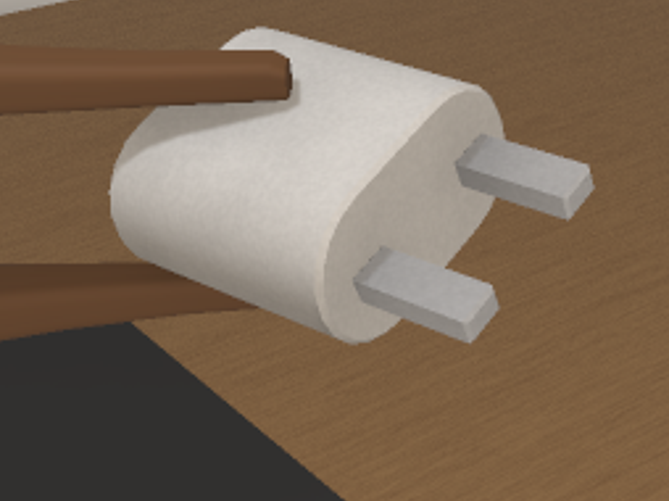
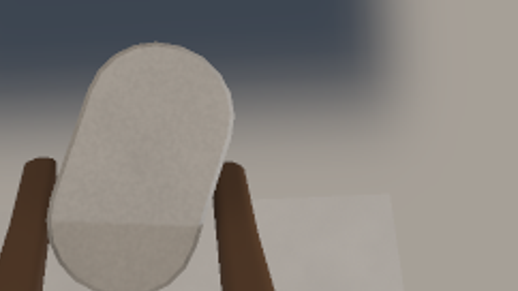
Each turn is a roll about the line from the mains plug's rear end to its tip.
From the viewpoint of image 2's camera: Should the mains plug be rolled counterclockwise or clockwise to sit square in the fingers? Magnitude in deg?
18 degrees counterclockwise
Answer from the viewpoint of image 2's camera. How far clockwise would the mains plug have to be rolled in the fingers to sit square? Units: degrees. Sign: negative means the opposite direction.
-18
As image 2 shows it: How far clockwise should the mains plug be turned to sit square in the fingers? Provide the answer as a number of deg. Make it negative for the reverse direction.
-18
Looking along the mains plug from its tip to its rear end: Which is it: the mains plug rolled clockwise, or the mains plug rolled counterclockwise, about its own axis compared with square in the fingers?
counterclockwise
